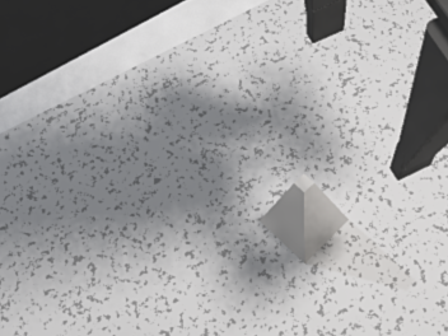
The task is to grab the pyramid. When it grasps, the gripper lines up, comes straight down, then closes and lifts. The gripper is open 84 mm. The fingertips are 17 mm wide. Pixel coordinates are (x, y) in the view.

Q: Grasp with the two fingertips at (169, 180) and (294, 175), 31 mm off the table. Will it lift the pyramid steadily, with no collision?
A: No
